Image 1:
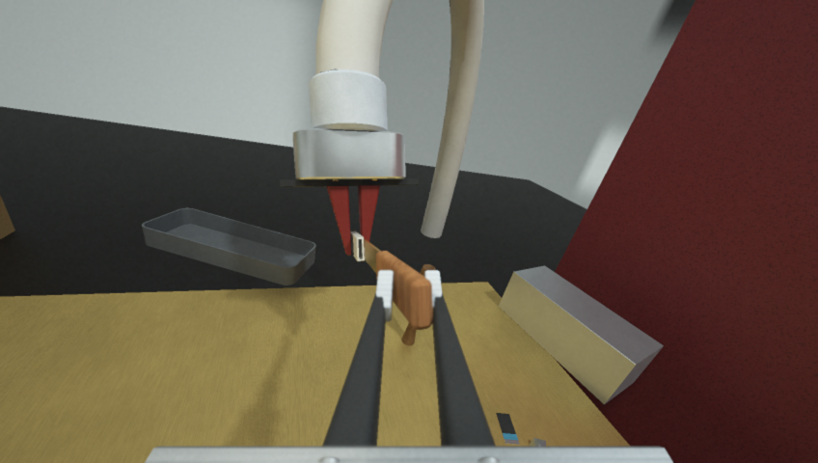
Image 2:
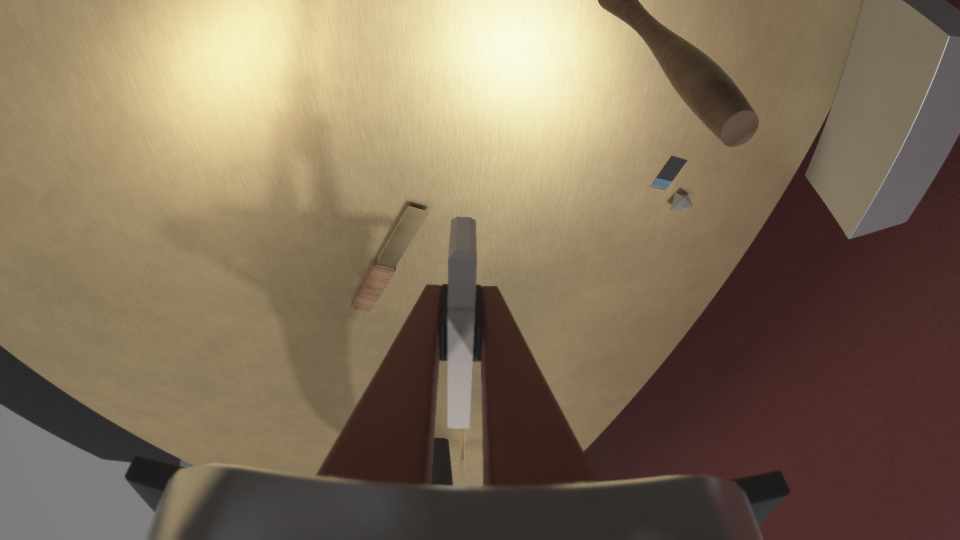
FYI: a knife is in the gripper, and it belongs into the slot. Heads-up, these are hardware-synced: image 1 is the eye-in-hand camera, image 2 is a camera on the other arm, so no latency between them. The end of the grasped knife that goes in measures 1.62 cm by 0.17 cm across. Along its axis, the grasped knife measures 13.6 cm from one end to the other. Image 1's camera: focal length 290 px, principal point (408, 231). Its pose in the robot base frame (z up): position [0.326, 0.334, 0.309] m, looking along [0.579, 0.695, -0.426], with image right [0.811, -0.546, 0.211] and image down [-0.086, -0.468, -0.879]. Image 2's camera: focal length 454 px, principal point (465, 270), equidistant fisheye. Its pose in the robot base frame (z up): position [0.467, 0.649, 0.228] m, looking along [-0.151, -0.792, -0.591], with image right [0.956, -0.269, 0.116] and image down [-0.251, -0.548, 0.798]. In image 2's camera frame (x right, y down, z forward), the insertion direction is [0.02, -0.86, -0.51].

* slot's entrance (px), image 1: (360, 249)
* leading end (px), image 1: (364, 249)
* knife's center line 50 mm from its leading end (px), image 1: (377, 261)
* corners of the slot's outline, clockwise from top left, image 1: (358, 239), (361, 239), (362, 259), (359, 259)
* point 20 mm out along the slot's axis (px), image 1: (364, 253)
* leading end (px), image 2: (462, 440)
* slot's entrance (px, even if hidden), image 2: (459, 403)
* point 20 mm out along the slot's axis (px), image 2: (458, 443)
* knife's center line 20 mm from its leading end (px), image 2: (461, 474)
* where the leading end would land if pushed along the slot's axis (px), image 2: (464, 408)
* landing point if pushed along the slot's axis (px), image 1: (362, 246)
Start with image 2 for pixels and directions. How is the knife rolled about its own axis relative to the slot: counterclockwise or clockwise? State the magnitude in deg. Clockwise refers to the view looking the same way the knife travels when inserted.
0 degrees
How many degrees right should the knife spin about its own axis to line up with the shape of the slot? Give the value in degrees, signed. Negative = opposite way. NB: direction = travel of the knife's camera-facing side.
0
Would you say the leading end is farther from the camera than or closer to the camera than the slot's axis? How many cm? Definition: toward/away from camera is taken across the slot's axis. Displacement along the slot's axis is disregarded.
closer, 0.23 cm
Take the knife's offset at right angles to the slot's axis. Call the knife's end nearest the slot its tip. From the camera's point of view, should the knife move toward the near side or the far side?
Toward the far side.
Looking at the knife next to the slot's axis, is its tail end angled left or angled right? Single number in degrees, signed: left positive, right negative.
0
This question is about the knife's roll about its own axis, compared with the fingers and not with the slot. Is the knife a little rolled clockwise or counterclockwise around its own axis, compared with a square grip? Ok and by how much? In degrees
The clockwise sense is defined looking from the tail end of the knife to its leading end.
counterclockwise, 2 degrees
